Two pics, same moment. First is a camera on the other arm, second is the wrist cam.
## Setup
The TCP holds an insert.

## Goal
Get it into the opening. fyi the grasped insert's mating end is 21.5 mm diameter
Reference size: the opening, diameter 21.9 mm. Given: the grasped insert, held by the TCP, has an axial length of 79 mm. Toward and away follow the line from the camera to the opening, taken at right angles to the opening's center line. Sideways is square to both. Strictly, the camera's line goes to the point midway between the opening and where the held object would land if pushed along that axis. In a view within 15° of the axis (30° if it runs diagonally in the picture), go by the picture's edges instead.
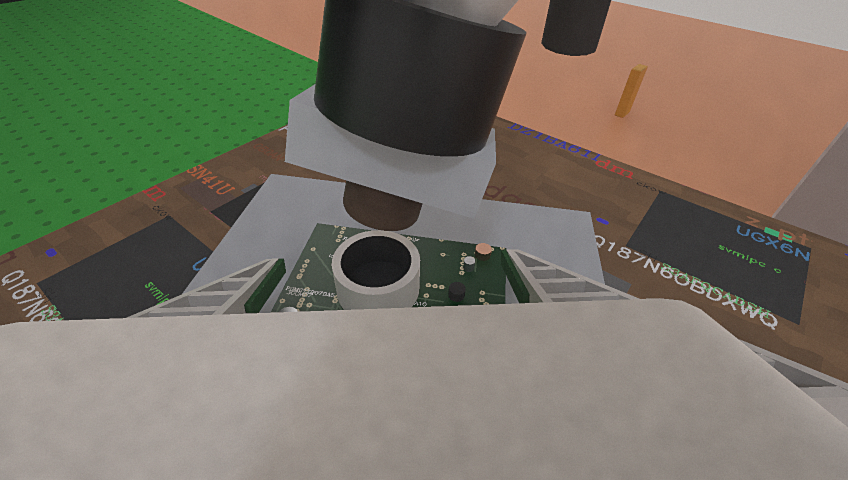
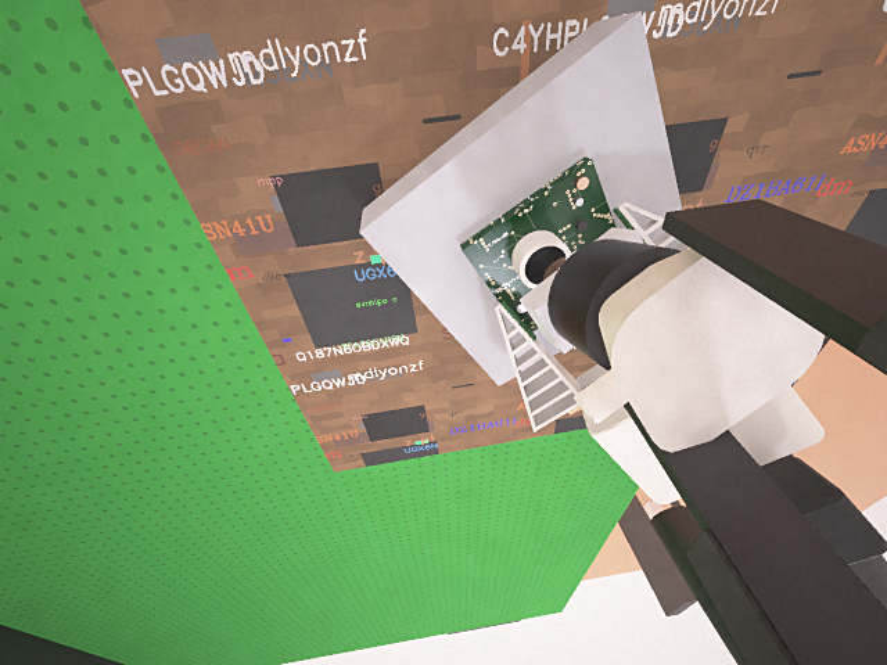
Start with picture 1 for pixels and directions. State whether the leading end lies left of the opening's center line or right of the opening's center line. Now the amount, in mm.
right, 2.2 mm
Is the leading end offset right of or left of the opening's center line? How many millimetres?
right, 2.2 mm
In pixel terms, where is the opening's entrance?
(376, 260)
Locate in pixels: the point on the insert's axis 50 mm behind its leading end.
(427, 14)
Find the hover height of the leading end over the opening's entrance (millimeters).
19.3 mm
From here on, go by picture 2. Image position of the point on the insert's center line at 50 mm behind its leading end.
(641, 313)
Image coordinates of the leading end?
(563, 280)
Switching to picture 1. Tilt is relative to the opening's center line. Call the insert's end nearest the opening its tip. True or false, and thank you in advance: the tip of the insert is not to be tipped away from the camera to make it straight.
False
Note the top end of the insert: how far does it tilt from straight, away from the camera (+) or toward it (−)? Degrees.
8°
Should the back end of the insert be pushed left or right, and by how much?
Left, 14°
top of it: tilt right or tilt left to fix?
left
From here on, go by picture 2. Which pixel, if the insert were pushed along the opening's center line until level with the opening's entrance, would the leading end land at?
(547, 261)
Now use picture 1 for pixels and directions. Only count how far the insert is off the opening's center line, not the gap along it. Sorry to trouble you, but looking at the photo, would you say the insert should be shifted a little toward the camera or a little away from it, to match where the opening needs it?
toward
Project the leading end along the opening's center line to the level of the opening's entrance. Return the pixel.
(383, 257)
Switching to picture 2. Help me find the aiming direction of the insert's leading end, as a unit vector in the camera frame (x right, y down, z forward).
[-0.19, -0.36, 0.92]
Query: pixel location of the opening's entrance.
(545, 266)
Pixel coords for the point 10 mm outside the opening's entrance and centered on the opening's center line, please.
(553, 275)
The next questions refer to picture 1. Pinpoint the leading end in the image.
(380, 209)
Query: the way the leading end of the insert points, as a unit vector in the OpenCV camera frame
[-0.25, 0.80, 0.55]
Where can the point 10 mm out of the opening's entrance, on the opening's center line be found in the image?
(374, 236)
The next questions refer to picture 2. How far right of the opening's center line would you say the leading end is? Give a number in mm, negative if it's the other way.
2.1
